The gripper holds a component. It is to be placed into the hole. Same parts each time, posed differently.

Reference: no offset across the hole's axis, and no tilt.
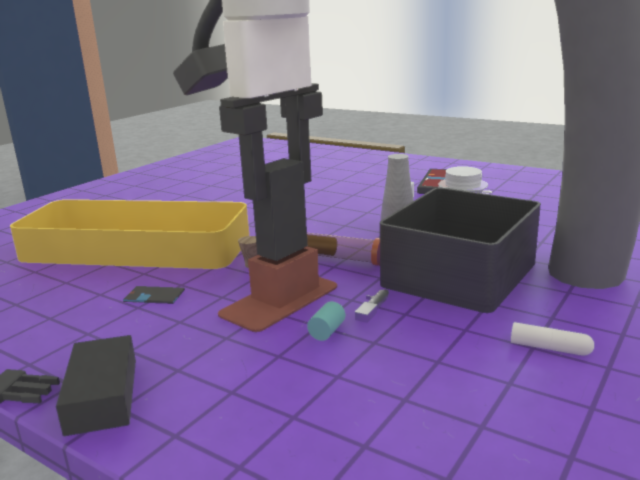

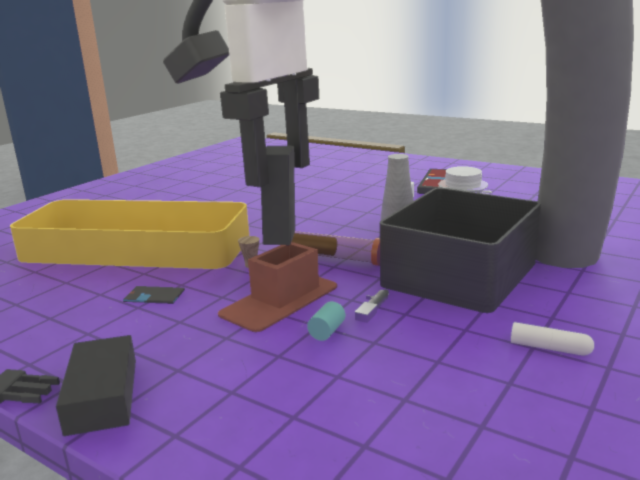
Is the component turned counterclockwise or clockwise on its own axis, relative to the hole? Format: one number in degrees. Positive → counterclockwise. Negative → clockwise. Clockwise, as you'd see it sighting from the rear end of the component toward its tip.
+36
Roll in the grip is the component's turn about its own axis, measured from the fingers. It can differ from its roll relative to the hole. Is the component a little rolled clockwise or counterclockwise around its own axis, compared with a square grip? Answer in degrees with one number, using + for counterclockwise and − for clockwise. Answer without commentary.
+29
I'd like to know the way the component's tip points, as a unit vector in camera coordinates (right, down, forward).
[0.00, 0.95, 0.32]

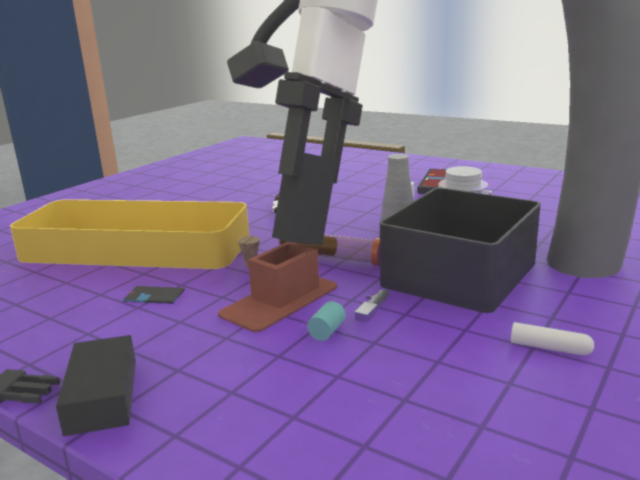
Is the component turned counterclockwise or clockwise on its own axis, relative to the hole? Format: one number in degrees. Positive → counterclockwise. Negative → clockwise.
-10
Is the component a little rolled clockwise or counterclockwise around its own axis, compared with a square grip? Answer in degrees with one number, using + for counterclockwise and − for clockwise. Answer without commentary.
-15
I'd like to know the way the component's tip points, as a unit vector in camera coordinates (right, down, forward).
[-0.17, 0.98, 0.09]

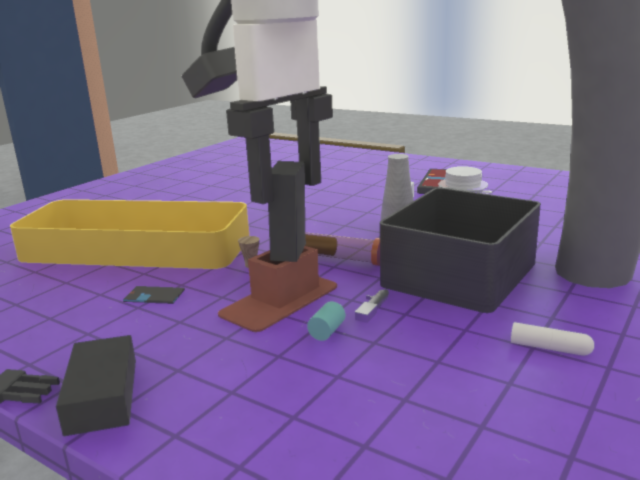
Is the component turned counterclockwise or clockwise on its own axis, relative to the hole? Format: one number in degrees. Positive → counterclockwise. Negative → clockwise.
+31
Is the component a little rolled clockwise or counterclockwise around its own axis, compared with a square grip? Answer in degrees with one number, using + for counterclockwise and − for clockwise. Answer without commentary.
+31
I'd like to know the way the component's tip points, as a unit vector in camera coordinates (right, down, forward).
[0.00, 0.92, 0.38]

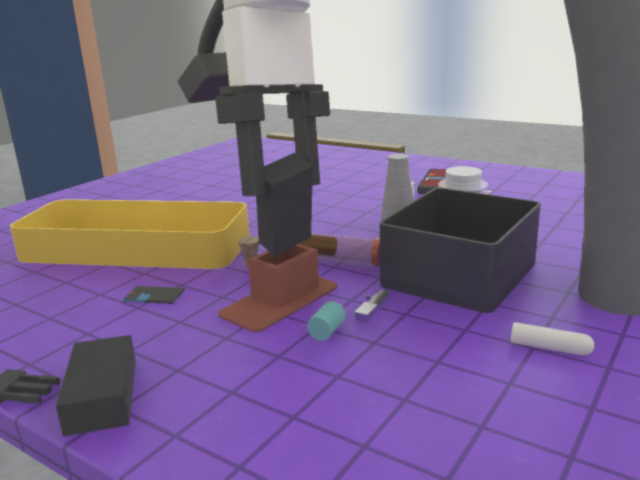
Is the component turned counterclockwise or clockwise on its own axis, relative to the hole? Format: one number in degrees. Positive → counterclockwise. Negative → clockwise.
-10
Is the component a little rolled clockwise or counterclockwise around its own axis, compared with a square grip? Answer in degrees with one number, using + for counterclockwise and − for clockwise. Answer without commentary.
-3
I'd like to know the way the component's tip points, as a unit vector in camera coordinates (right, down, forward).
[-0.02, 0.73, 0.68]

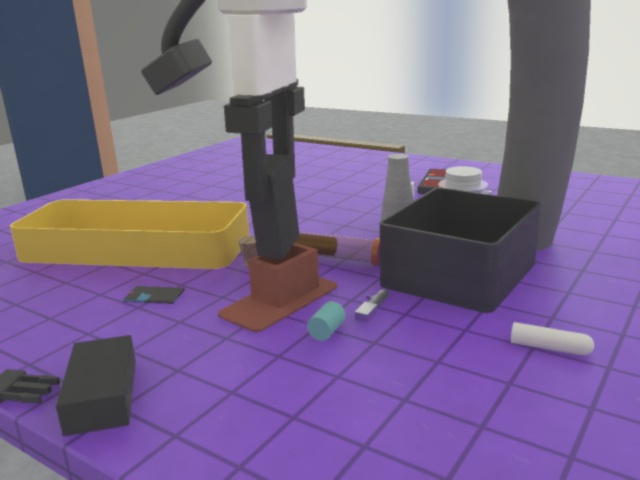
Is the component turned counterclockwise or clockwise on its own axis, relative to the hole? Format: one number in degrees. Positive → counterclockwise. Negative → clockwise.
+21
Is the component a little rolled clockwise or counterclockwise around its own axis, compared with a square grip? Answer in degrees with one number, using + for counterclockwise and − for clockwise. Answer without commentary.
0
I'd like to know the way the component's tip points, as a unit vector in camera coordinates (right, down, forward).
[0.08, 0.86, 0.50]

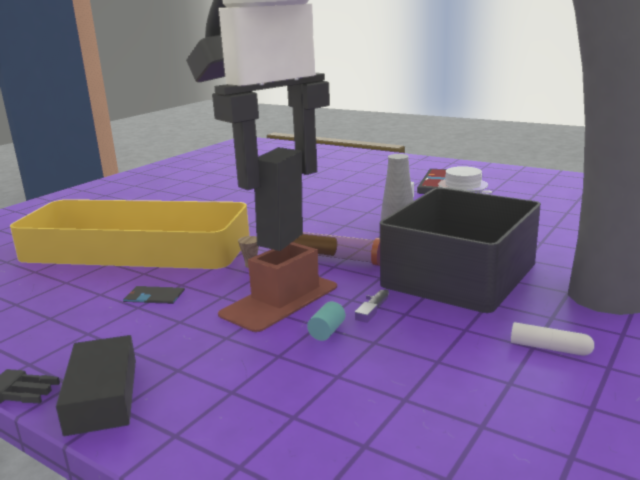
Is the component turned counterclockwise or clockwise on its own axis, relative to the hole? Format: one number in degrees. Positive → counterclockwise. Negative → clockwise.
+13
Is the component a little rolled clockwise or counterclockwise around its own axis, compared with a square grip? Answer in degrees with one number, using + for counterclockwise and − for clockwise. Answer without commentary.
+23
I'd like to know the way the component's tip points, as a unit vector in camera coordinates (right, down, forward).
[0.00, 0.91, 0.41]

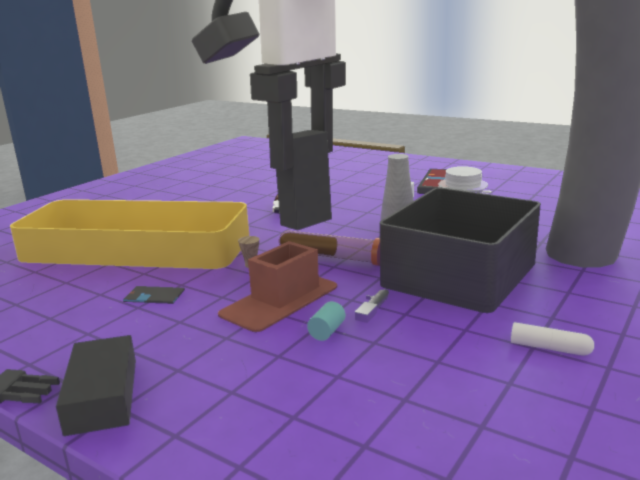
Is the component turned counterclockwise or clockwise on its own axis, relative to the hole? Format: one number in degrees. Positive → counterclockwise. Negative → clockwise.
-7
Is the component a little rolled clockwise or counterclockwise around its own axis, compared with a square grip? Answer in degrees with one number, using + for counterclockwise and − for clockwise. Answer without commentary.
-13
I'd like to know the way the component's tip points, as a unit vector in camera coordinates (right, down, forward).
[0.06, 0.95, 0.32]
